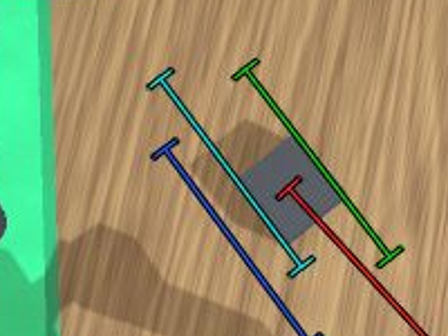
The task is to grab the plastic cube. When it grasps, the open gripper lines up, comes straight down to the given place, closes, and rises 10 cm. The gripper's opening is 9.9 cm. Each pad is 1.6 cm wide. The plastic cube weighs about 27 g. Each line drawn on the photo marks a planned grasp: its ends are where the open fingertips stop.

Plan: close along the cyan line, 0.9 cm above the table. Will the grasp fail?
Yes.
